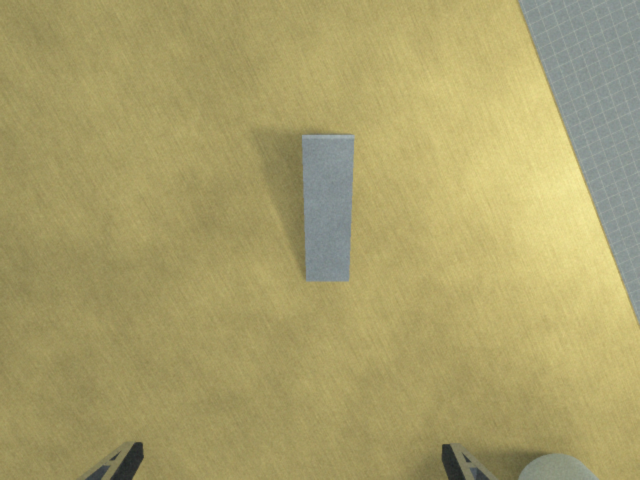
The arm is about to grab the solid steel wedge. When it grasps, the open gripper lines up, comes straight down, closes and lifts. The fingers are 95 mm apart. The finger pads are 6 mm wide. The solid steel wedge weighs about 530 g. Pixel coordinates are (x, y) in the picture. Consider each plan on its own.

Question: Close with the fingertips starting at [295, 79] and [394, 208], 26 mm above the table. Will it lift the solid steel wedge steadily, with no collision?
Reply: No.

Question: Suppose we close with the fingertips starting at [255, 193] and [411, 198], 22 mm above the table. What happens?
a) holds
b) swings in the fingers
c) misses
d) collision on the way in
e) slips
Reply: a

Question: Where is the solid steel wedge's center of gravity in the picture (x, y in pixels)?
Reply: [327, 190]
